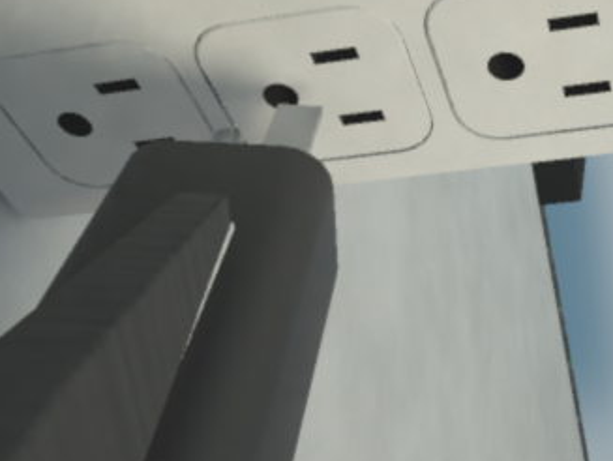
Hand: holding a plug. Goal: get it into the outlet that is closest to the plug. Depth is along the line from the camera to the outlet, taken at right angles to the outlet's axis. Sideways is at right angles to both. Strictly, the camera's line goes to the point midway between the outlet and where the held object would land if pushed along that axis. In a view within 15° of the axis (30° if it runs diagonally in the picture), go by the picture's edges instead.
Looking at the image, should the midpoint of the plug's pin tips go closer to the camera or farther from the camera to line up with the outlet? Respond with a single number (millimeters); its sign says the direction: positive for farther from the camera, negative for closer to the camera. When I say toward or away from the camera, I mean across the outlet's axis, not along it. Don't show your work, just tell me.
-6
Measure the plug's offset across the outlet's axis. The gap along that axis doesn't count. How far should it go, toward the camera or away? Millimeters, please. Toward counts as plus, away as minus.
+6 mm
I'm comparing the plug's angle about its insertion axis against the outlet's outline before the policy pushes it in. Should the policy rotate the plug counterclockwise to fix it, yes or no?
Yes.
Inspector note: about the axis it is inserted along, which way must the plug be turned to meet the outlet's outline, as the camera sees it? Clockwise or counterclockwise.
counterclockwise
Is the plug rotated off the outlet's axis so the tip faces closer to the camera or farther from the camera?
farther
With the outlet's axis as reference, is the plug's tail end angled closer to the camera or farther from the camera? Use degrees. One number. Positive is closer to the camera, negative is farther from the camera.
10.3
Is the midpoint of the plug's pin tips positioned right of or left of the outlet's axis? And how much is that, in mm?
left, 4 mm
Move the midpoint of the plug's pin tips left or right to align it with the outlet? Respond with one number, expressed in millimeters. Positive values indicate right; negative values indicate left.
4
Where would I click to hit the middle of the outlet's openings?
(316, 92)
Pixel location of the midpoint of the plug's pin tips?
(269, 141)
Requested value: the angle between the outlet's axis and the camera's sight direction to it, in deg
44.2°
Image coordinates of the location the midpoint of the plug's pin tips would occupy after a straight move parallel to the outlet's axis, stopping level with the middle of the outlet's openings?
(280, 110)
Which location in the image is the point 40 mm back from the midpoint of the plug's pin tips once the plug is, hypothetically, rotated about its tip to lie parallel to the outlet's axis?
(184, 387)
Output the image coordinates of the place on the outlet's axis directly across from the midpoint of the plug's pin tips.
(307, 123)
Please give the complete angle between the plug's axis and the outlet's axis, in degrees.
10.5°
